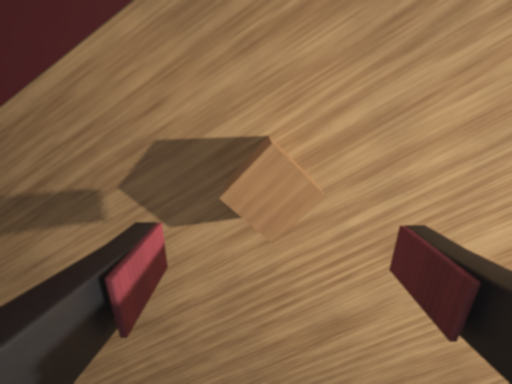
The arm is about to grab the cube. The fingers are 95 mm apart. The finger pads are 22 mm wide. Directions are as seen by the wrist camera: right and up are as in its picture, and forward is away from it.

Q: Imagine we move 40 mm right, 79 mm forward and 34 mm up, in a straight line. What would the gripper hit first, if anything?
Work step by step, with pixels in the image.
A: Path of the gripper's tip: [279, 246] to [321, 177]
Height above the table: 99 mm to 13 mm
After 58 mm, a finger hits the cube at [234, 210].
Answer: The cube
